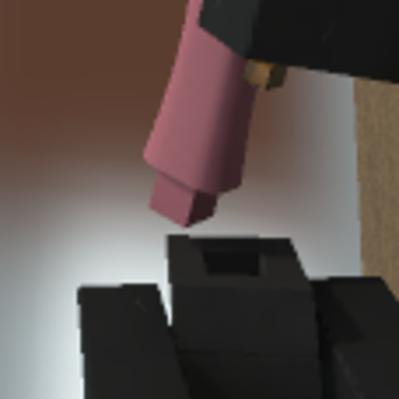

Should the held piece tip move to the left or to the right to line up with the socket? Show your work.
Leading end at (181, 212), socket at (234, 260)
Gap along the axis ≈ 3.1 mm
Pushed straight in, it lands at (183, 240)
Its miss has a component of 49.8 px to the left
Scale that way ≈ 9.03 px/mm
Offset = 49.8 / 9.03 = 5.5 mm
So: right
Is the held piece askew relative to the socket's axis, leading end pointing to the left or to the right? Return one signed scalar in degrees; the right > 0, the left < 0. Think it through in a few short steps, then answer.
Leading end at (181, 212)
10 mm back along its center line: (202, 130)
If it were straight, that would be at (174, 123)
The difference has a component of 27.2 px to the right
At about 8.69 px/mm, that's 27.2 / 8.69 = 3.1 mm
Its back end leans asin(3.1 / 10) = 18° that way, so its leading end points to the left
So: -18
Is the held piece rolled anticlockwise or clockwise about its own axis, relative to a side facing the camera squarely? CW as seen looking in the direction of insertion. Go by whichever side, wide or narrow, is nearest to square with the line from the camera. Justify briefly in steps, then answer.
Across its leading end, its midline runs from (162, 202) to (199, 223)
Square to the camera, that would run from (160, 204) to (201, 221)
So it's rolled about 22° clockwise
So: clockwise
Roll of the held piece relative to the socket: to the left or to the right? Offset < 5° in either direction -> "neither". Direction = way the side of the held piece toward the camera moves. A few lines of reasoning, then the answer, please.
Across its leading end, its midline runs from (162, 202) to (199, 223)
Matched to the socket, that would run from (160, 205) to (201, 220)
So it's rolled about 30° to the left
So: left
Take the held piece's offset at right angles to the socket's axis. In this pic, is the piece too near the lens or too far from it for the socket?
Too far
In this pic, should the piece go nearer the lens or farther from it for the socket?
Nearer
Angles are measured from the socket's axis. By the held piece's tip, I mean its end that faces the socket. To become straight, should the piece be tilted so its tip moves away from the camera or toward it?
It should be tilted so its tip moves toward the camera.
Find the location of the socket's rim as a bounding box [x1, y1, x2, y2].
[204, 247, 266, 274]
